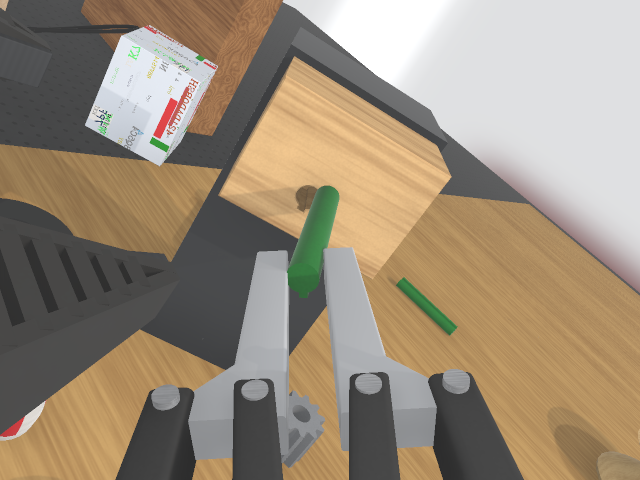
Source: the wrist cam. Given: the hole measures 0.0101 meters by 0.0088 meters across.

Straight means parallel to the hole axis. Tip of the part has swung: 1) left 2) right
2

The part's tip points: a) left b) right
b

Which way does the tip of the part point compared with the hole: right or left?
Right

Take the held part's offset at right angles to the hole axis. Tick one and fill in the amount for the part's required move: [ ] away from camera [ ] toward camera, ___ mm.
Away from camera, 2.5 mm

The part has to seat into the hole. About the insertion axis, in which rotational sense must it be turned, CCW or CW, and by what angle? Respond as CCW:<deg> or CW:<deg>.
CW:33

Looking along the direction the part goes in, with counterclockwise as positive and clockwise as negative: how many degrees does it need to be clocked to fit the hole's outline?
-33°

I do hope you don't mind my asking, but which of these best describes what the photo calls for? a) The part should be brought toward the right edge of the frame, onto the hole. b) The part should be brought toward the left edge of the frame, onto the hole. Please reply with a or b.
b

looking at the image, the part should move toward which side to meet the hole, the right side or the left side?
the left side

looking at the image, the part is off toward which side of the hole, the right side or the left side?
the right side

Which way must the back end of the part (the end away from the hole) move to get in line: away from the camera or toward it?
Away from the camera

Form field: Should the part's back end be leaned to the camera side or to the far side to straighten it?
The back end should be leaned 3° to the far side.

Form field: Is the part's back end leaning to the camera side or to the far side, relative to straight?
The back end leans 3° to the camera side.
